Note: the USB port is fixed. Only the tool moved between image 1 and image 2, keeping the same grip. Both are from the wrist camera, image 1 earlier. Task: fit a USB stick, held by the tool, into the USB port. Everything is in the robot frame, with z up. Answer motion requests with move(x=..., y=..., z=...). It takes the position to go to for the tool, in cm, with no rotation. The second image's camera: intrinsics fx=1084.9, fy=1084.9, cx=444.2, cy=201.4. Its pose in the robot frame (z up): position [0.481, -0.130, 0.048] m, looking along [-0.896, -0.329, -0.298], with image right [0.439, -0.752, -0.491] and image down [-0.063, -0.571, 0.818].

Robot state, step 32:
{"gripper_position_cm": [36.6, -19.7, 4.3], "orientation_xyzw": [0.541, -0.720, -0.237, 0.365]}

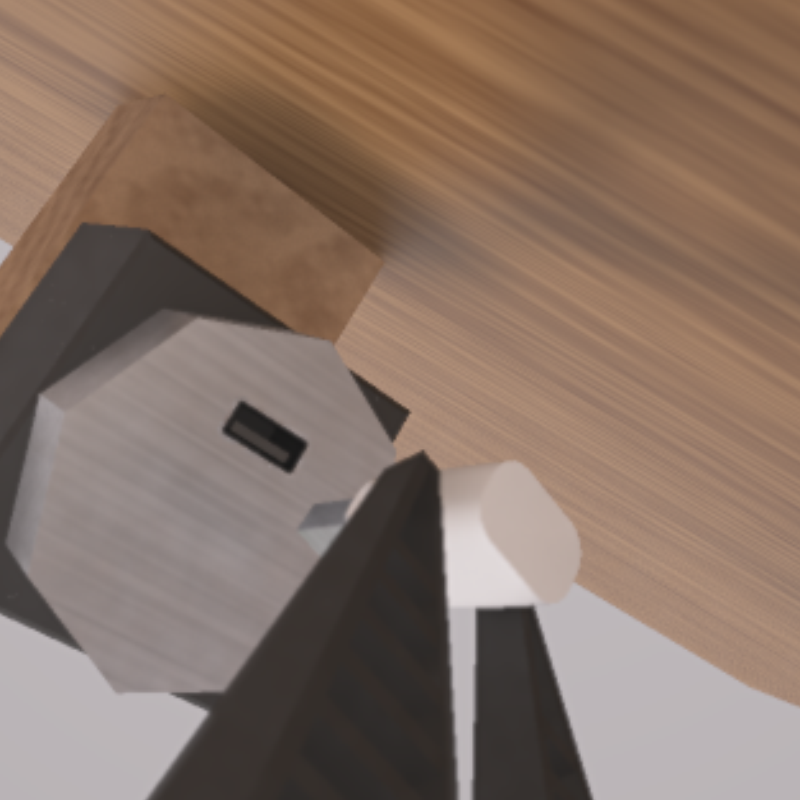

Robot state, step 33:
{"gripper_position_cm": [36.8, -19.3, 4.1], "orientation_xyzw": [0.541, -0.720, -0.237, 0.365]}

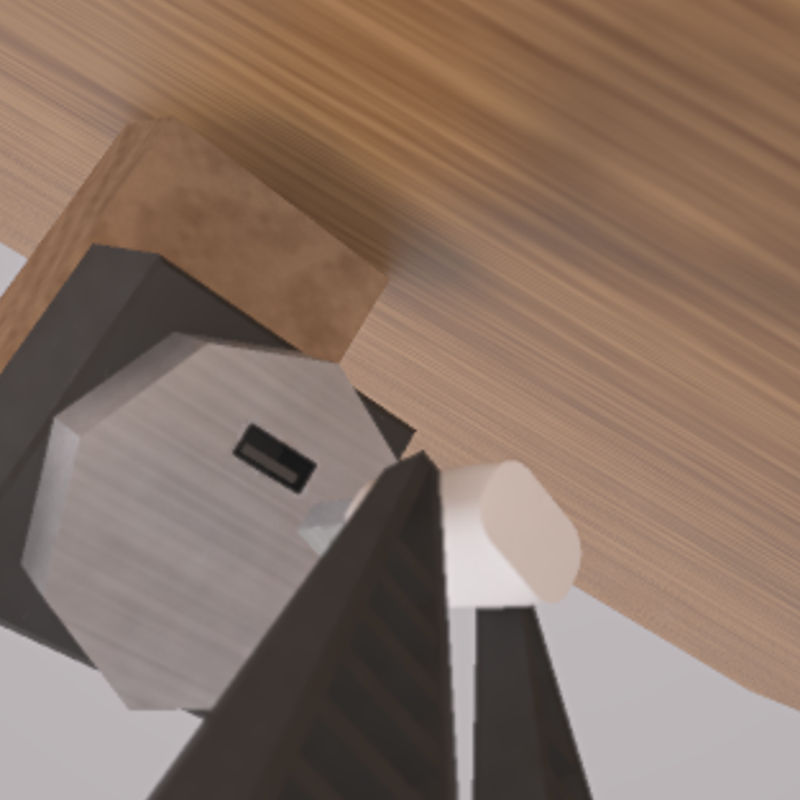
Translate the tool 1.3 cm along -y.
move(x=36.8, y=-20.6, z=4.1)
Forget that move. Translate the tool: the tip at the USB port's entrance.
move(x=35.3, y=-18.5, z=3.5)
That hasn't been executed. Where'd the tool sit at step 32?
[36.6, -19.7, 4.3]
